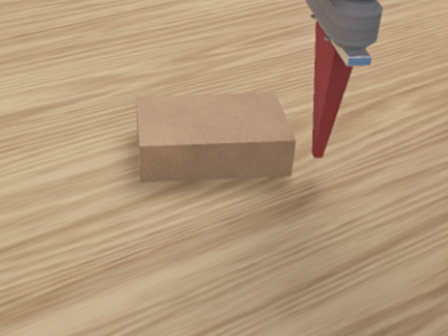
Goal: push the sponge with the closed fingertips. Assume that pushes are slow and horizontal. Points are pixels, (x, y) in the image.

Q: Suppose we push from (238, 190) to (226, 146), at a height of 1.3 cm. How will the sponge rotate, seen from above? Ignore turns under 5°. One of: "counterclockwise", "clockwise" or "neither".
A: counterclockwise
